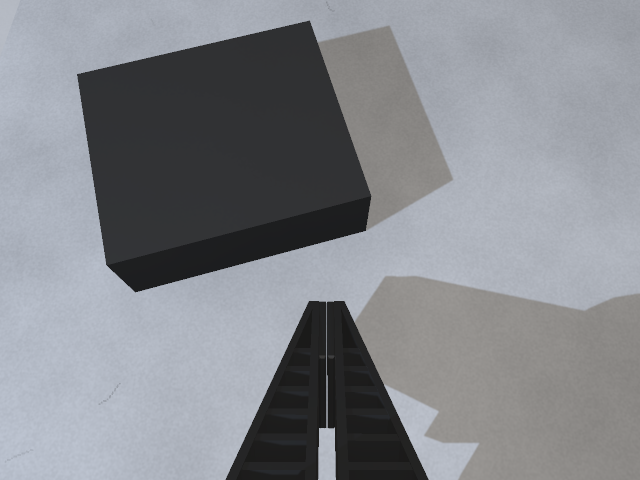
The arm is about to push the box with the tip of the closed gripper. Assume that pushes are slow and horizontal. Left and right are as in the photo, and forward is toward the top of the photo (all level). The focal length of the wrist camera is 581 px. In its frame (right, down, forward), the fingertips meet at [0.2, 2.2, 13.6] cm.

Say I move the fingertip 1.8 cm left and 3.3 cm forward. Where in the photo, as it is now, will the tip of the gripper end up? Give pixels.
[254, 205]

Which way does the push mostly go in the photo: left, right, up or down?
up

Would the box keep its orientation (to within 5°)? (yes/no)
yes

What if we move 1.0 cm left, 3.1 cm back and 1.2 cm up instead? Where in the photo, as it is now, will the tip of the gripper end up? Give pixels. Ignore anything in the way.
[274, 479]
